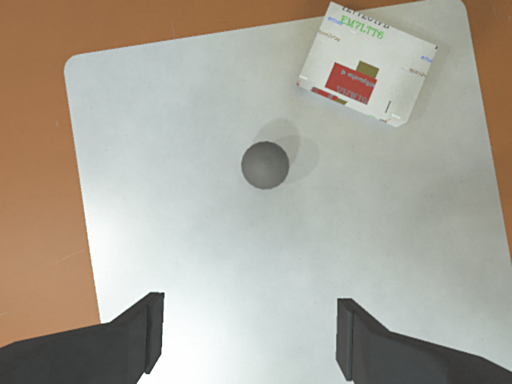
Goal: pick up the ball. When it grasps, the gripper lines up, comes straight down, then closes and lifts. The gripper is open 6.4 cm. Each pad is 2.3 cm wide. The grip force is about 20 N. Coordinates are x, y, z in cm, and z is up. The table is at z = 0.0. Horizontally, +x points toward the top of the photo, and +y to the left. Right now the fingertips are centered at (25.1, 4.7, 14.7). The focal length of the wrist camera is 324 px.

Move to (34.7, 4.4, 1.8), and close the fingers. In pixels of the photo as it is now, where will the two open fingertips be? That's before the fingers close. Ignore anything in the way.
(216, 134) and (298, 137)

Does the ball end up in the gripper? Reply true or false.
false

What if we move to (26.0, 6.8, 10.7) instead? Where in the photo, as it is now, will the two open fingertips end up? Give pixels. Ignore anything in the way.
(145, 273) and (274, 278)

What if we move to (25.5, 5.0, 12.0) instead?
(175, 290) and (315, 295)

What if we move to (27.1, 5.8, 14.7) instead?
(136, 268) and (307, 274)

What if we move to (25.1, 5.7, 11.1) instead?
(163, 293) and (296, 298)
